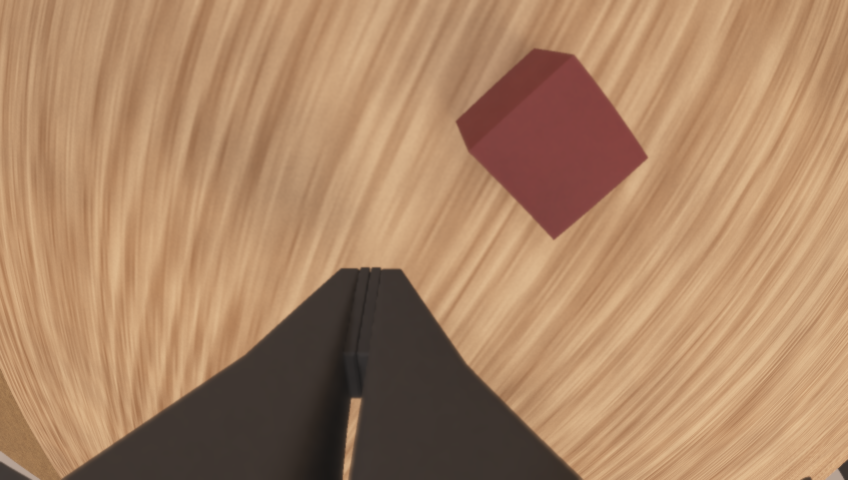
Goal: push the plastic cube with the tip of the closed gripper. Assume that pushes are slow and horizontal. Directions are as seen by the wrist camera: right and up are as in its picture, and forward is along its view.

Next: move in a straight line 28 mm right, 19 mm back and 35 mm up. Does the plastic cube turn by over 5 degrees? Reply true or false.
true
